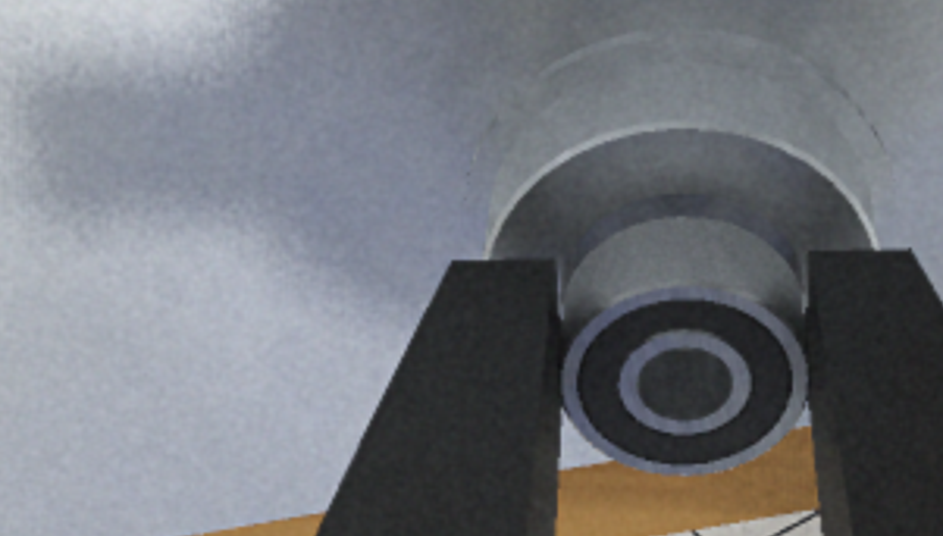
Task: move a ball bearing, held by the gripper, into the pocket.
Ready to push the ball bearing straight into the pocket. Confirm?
Yes. It's lined up and straight, so push it straight in.
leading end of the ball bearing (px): (683, 315)
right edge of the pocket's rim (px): (804, 290)
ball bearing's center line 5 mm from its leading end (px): (684, 361)
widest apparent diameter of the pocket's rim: 244 px
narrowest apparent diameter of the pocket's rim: 193 px
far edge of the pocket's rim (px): (685, 387)
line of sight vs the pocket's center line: 38 degrees
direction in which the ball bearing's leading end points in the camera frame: [-0.02, -0.51, 0.86]
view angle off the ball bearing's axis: 39 degrees
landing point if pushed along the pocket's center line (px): (682, 294)
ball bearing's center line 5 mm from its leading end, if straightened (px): (684, 361)
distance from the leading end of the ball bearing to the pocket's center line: 0 mm
